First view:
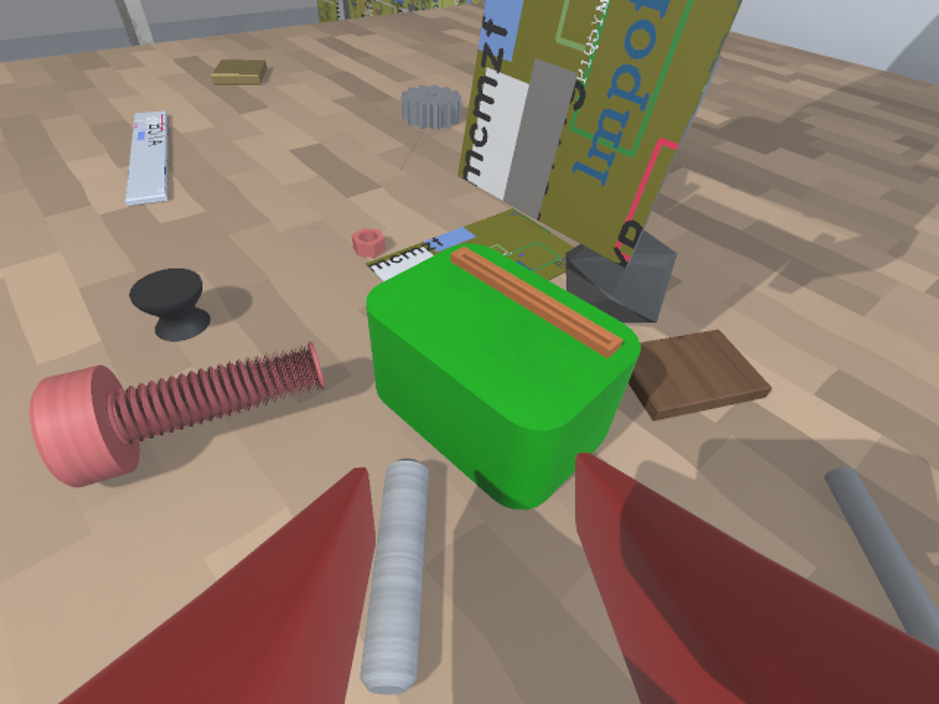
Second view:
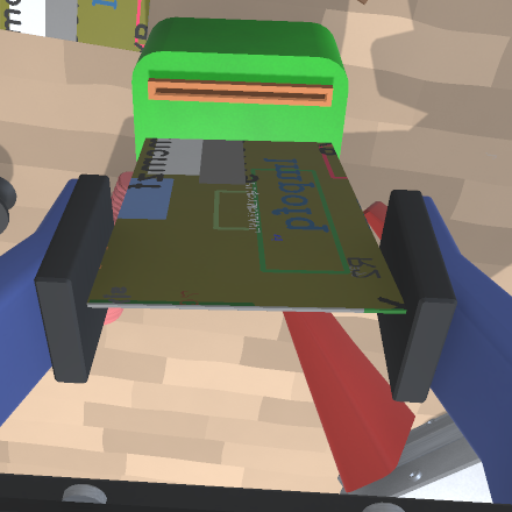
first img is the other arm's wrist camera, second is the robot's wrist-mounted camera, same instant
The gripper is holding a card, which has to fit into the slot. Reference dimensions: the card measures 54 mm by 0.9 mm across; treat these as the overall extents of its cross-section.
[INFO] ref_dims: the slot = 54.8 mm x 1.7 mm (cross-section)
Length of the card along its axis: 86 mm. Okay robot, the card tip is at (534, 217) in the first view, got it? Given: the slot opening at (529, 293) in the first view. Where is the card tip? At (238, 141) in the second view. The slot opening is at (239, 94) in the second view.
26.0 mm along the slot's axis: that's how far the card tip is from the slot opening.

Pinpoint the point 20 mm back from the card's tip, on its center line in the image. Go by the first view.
(557, 136)
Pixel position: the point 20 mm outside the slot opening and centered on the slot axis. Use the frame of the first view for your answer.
(539, 232)
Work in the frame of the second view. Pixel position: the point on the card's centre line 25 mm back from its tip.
(240, 173)
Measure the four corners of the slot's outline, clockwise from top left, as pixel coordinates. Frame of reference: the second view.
(156, 88), (323, 94), (322, 99), (157, 93)
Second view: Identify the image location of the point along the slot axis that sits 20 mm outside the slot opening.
(238, 120)
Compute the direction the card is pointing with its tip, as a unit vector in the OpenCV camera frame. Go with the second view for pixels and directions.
[-0.01, -0.41, 0.91]
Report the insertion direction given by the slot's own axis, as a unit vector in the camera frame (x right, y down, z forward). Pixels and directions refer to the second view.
[0.03, -0.53, 0.85]
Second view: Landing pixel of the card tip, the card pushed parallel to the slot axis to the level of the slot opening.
(240, 105)
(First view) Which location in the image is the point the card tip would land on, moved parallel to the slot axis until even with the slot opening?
(521, 299)
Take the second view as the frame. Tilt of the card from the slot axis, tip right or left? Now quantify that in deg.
2° left
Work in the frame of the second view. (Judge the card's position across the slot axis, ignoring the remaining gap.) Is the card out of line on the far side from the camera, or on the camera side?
On the far side from the camera, 4 mm.
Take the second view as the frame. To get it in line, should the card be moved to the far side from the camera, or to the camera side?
To the camera side, 4 mm.
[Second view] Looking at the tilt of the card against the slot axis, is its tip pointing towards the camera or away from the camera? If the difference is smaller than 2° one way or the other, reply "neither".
Away
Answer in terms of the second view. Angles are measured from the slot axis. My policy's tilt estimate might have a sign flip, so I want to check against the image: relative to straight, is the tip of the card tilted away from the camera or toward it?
The tip is tilted away from the camera.
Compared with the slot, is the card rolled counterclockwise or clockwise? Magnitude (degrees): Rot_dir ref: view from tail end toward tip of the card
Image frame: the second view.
0°
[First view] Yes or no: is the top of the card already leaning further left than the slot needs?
no
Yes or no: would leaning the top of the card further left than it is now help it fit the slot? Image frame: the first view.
yes
